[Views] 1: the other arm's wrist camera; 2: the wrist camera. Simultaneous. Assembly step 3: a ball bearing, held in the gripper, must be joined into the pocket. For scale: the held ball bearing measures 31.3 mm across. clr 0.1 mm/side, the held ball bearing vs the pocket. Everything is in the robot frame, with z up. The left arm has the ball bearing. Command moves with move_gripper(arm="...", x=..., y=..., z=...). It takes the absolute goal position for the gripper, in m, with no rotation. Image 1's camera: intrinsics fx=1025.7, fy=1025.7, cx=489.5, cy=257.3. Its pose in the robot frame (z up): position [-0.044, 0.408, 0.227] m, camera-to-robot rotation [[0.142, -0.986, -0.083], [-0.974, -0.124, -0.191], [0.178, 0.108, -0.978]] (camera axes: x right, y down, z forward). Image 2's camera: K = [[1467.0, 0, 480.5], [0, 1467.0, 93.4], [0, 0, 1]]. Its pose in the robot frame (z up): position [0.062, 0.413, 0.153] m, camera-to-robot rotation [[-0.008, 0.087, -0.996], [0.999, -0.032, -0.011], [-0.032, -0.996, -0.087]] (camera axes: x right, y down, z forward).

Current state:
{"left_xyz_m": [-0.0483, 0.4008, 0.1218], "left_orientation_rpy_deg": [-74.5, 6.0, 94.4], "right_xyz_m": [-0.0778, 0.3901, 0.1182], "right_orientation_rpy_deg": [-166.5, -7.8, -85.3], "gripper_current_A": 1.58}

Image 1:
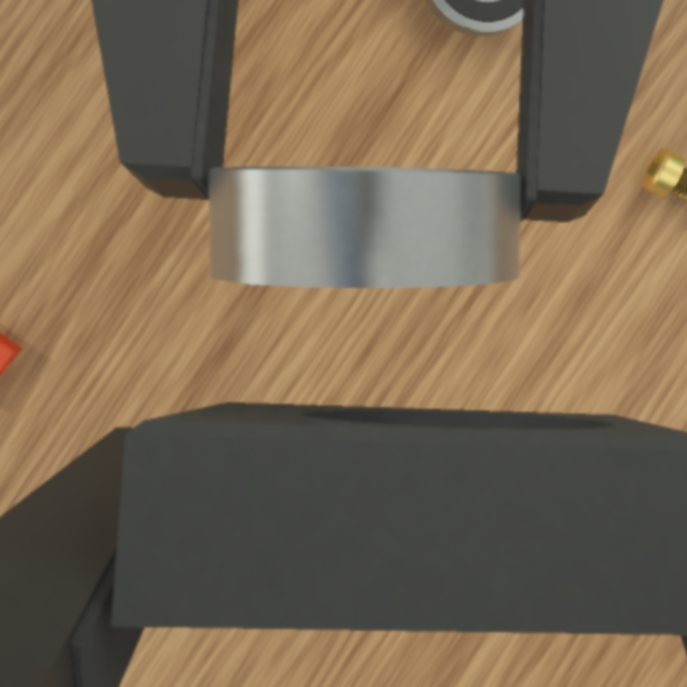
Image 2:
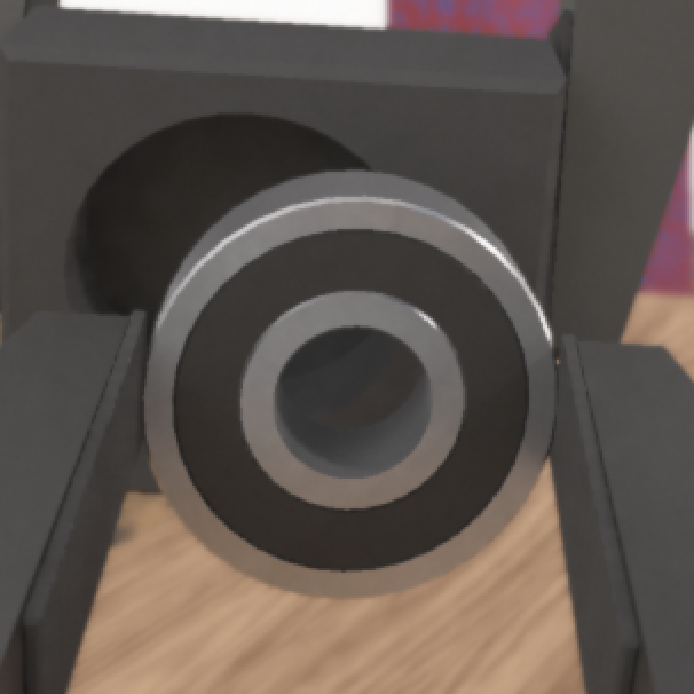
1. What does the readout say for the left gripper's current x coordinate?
-0.0483
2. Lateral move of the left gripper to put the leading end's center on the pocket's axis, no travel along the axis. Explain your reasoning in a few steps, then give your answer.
Now at [-0.0483, 0.4008, 0.1218]
Move by [0.0009, -0.0099, 0.0012]
x: -0.0483 + 0.0009 = -0.0474
y: 0.4008 - 0.0099 = 0.3909
z: 0.1218 + 0.0012 = 0.1230
Final answer: move_gripper(arm="left", x=-0.0474, y=0.3909, z=0.1230)
